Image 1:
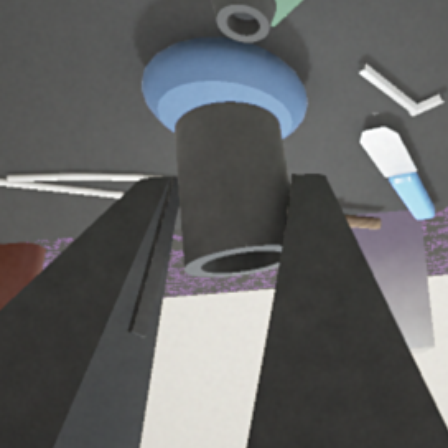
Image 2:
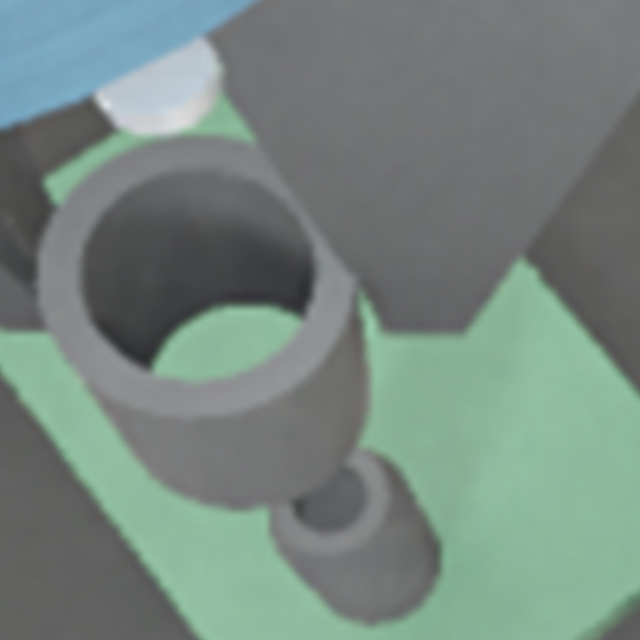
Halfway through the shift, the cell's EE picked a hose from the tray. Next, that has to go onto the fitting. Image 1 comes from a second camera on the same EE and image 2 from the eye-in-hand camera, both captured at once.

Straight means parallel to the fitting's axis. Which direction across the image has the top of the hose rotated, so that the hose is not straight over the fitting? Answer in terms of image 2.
Right
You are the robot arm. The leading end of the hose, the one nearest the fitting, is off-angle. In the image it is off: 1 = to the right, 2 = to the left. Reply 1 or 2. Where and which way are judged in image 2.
2
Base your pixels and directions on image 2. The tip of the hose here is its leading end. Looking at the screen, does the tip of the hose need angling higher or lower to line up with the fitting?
Lower
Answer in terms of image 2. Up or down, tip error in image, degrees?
Up 3°
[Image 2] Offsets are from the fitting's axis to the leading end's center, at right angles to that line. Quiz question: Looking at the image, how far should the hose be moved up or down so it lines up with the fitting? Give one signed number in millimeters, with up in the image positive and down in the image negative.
-1 mm
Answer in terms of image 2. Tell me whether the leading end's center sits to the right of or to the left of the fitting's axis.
left
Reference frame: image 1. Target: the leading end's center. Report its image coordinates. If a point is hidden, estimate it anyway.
[229, 128]
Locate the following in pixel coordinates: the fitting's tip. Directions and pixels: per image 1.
[243, 24]
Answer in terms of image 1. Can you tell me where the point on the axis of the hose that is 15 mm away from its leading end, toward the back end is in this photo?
[237, 195]
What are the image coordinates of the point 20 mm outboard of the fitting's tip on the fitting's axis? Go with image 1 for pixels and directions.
[239, 97]
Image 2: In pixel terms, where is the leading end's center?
[245, 391]
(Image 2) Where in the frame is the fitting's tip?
[329, 497]
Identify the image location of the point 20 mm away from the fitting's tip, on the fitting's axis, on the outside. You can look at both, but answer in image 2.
[284, 435]
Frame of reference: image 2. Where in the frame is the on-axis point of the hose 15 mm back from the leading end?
[223, 335]
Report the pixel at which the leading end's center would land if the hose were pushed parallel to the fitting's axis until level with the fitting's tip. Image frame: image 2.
[316, 486]
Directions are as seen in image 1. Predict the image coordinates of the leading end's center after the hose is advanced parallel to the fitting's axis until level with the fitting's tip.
[235, 21]
